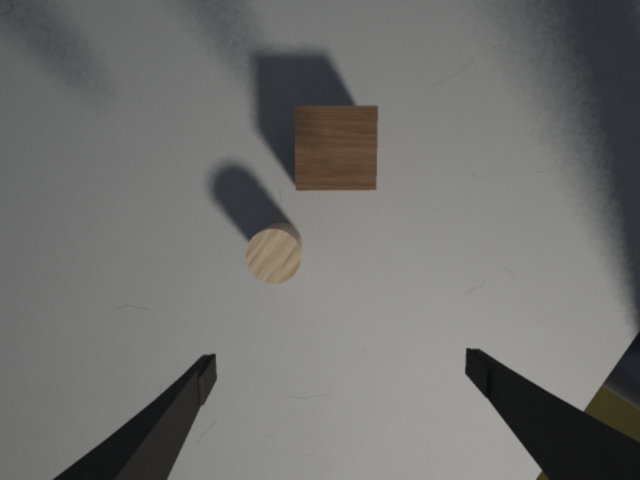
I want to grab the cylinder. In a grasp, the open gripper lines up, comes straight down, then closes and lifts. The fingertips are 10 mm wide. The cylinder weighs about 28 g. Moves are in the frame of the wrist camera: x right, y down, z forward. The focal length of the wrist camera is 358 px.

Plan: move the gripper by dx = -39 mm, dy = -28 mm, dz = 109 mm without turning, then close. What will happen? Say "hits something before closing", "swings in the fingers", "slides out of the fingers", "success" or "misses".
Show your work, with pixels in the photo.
Open fingertips: [205, 266] and [341, 263]
Their height above the table: 33 mm
Way in: clear.
The fingers overlap it by 18 mm from their tips.
Width at the pads: 32 mm
Once gripped, the pads press on it about 10° from head-on.
Weight: about 28 g
Center of mass: [277, 250], 9 mm horizontally from the middle of where it's gripped
The pads can hold that.
Answer: success

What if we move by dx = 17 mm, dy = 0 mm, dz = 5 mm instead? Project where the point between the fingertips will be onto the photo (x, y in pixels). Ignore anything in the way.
[385, 359]

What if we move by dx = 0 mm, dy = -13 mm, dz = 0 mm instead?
[341, 326]
